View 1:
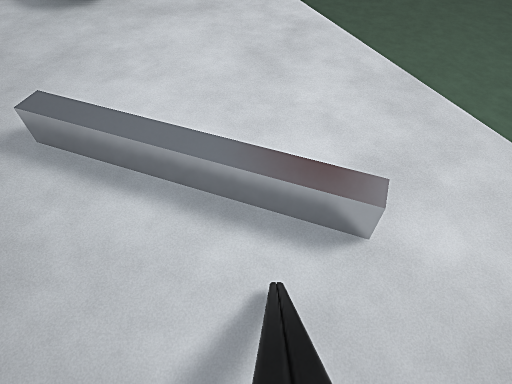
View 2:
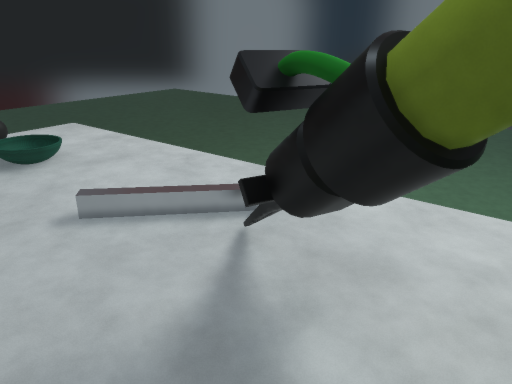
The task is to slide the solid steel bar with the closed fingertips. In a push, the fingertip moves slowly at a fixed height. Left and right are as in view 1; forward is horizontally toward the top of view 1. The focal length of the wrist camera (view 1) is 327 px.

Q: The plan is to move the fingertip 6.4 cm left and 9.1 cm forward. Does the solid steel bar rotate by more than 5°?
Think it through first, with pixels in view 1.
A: The push goes from (276, 286) to (164, 141).
In view 1, it goes mostly up.
The center of mass is at (187, 157). Projected to the push's height, it's at (190, 168).
The push's line passes through the center of mass.
Pushing up, through the center of mass, slides it with almost no turn.
Answer: No

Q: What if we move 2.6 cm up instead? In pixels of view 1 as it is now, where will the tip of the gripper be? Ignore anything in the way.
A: (280, 257)

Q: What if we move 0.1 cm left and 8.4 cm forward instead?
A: (268, 149)

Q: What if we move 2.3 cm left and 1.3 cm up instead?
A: (220, 272)

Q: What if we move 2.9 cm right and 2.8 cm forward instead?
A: (334, 231)

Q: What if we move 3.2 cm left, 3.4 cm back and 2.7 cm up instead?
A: (177, 360)

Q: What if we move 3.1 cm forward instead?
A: (273, 225)
